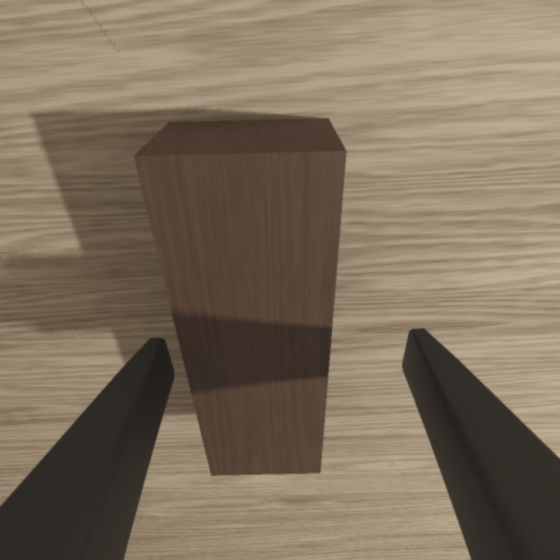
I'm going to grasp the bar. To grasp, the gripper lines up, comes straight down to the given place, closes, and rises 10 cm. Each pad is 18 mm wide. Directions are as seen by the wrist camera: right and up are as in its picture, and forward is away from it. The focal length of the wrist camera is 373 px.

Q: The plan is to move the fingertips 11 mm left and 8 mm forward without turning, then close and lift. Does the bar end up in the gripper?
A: Yes

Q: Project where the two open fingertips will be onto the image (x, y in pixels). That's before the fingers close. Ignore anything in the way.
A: (143, 349) and (361, 342)

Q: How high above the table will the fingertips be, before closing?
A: 22 mm

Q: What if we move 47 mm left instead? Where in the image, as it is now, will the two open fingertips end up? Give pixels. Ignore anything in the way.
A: (16, 355) and (250, 347)

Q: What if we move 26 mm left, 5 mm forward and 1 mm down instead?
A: (93, 355) and (318, 347)

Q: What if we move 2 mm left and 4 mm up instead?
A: (163, 341) and (398, 332)
